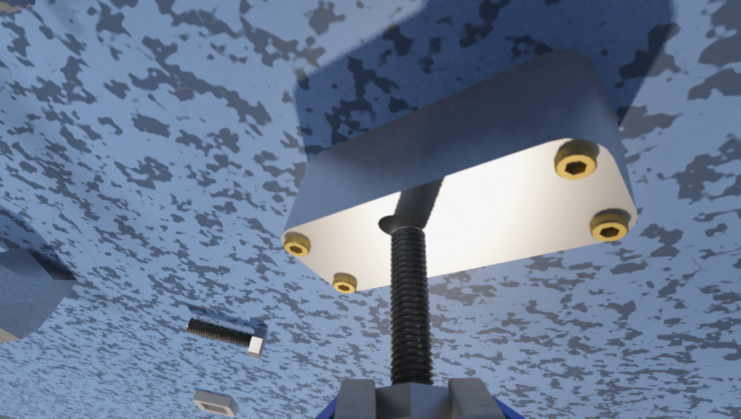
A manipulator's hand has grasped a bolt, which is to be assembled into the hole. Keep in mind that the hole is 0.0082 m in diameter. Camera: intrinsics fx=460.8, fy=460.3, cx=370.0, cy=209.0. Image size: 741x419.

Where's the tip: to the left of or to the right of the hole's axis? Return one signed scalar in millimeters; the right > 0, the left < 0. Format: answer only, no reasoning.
3.0
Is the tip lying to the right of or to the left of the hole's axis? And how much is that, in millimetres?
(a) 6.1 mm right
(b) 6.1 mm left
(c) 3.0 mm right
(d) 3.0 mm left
c
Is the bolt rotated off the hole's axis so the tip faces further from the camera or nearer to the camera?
nearer
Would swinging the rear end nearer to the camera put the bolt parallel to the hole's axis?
yes
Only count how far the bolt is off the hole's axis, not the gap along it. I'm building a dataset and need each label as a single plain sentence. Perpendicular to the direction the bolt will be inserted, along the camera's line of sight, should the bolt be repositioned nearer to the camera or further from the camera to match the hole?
It should be repositioned further from the camera.
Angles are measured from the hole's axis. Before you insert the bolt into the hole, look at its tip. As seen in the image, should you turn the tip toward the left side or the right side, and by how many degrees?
The right side, 10 degrees
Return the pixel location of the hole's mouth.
x=395, y=226
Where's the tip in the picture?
x=407, y=234
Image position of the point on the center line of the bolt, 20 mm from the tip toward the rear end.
x=410, y=322
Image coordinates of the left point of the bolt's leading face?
x=390, y=234
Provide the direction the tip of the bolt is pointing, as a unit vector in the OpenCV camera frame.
[0.02, -0.82, 0.57]
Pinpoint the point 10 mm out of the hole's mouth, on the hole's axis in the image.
x=388, y=263
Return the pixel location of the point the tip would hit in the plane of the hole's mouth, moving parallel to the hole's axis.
x=409, y=226
